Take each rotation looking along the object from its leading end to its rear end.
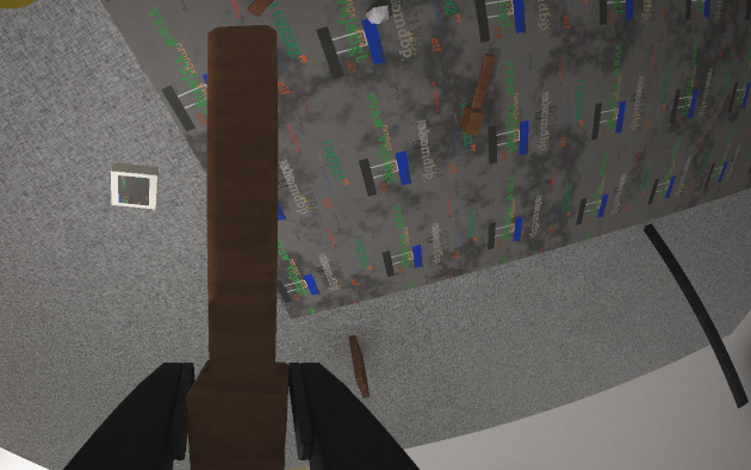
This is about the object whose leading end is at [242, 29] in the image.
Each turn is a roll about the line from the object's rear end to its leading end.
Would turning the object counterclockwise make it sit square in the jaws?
yes
